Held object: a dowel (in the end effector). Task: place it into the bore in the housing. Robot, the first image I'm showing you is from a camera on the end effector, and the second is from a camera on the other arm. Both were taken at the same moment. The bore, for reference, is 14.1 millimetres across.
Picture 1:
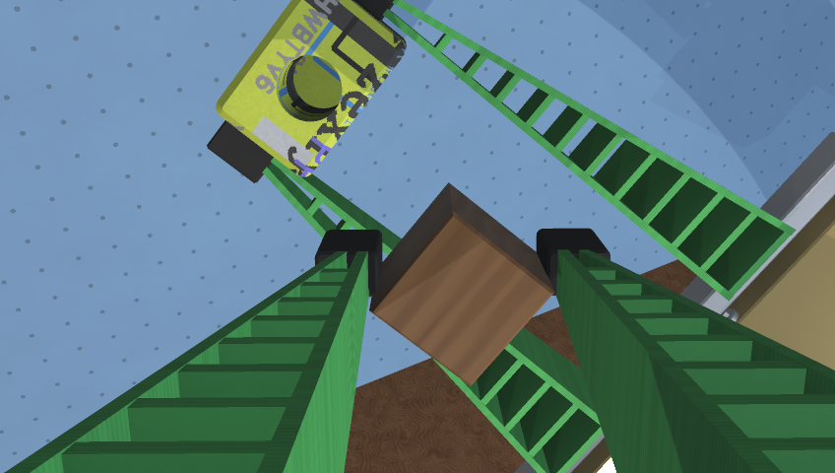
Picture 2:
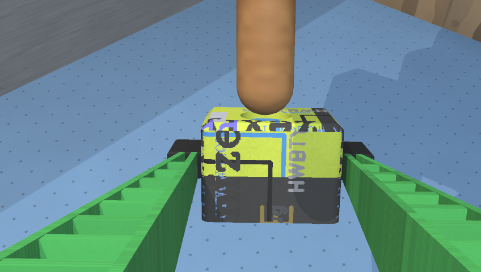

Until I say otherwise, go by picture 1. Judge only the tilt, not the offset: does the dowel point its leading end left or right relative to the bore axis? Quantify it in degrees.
0°
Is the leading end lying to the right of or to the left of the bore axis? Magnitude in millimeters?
30.4 mm right
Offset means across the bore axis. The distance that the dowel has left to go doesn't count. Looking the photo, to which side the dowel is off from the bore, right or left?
Right
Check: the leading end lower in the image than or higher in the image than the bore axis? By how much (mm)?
26.4 mm lower
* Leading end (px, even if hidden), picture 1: [451, 217]
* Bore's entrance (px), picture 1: [309, 88]
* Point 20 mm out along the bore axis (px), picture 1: [295, 98]
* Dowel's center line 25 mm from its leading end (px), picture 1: [455, 250]
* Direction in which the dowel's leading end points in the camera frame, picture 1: [0.00, -0.26, 0.97]
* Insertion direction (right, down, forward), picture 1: [-0.01, -0.26, 0.97]
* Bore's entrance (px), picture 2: [265, 115]
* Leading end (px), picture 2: [264, 114]
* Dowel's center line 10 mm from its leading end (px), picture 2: [265, 61]
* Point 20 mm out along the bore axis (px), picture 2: [267, 42]
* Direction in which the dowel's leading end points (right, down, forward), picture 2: [0.00, 0.97, 0.23]
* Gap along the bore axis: 8.2 mm
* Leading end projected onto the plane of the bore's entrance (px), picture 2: [263, 155]
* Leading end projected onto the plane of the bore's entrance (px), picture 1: [449, 208]
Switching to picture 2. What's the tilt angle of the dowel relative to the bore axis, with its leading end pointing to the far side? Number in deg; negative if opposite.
0
